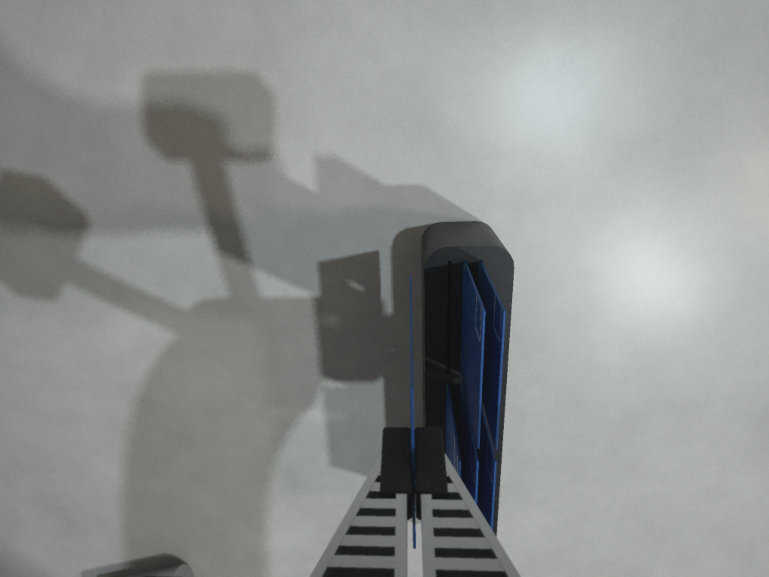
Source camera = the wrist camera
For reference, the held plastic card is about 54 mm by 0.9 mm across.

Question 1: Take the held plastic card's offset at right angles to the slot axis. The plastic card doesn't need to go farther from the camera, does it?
No, it doesn't.
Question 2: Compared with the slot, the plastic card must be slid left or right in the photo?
Right
